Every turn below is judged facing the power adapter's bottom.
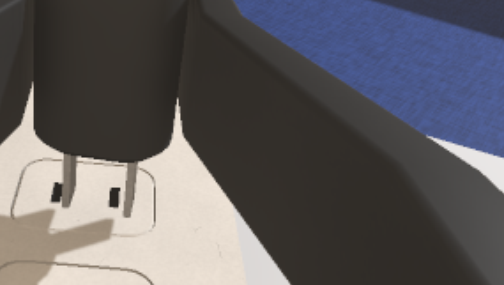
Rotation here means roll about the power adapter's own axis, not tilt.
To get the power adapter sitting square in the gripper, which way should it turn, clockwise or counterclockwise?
clockwise

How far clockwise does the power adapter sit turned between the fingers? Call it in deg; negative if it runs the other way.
-8

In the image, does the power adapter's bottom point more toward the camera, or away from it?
away
